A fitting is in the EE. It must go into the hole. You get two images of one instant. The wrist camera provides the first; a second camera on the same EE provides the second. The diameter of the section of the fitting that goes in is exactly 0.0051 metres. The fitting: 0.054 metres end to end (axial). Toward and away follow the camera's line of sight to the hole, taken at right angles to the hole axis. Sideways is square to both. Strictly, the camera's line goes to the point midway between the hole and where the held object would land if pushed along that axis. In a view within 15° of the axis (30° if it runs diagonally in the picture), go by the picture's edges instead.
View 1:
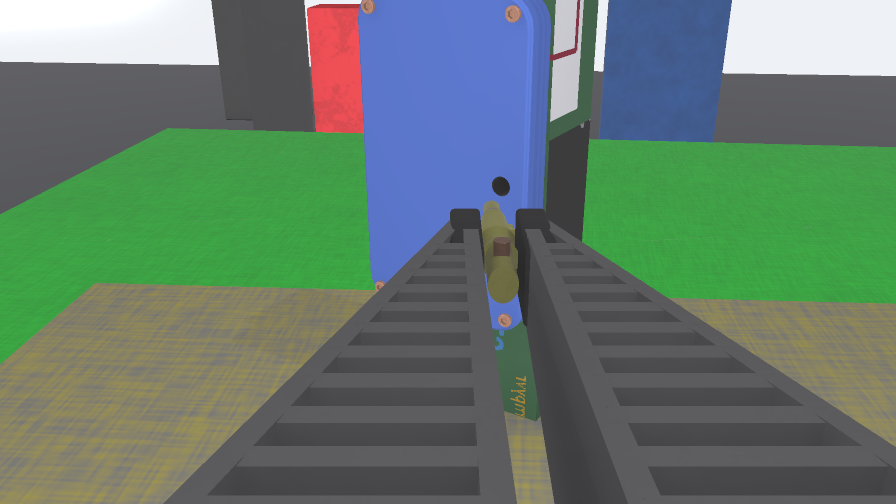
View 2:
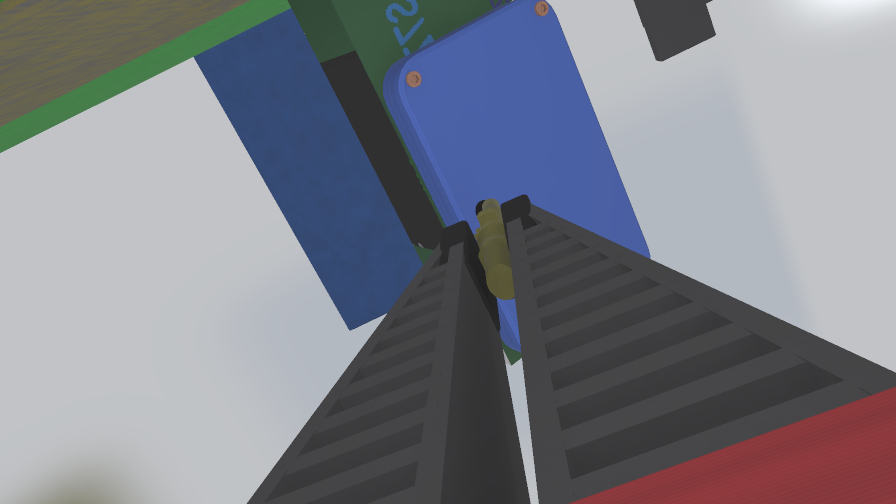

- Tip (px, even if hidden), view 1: (491, 208)
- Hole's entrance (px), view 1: (500, 186)
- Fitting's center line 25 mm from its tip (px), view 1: (496, 239)
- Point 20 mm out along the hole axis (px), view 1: (467, 205)
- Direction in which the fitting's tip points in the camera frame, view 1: [0.00, -0.38, 0.93]
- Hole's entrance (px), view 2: (484, 209)
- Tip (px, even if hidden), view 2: (490, 206)
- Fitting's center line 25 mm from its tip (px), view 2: (495, 236)
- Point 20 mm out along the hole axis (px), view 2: (519, 214)
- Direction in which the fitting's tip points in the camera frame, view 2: [0.00, -0.38, 0.93]
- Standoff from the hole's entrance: 10 mm
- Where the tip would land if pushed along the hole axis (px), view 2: (473, 204)
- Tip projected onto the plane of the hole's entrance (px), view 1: (507, 198)
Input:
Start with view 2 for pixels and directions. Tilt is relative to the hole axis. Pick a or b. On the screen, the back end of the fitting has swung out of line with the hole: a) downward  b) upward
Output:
a
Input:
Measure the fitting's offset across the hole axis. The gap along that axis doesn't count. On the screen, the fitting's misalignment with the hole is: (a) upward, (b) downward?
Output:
(a) upward
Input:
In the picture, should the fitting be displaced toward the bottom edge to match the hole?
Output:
Yes
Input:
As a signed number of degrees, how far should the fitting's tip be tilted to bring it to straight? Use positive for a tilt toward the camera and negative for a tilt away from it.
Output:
+25.5°
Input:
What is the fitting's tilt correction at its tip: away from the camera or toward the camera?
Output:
The tip needs 25.5° toward the camera.
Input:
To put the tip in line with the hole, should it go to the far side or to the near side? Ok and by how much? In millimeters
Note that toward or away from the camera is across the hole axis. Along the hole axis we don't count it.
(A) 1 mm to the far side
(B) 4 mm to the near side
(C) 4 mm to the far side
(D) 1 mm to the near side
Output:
C
